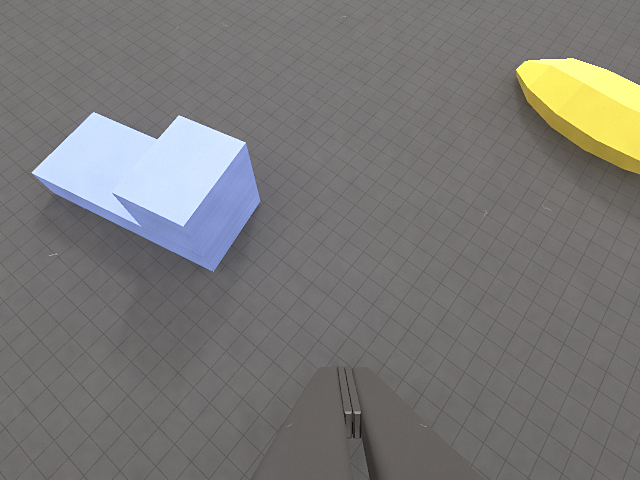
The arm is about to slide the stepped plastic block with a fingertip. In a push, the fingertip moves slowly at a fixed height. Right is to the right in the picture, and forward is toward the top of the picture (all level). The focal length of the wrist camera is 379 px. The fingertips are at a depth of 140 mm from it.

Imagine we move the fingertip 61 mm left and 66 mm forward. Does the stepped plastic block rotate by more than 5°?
No

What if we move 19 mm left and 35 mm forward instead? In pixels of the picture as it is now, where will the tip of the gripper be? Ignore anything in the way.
(295, 286)
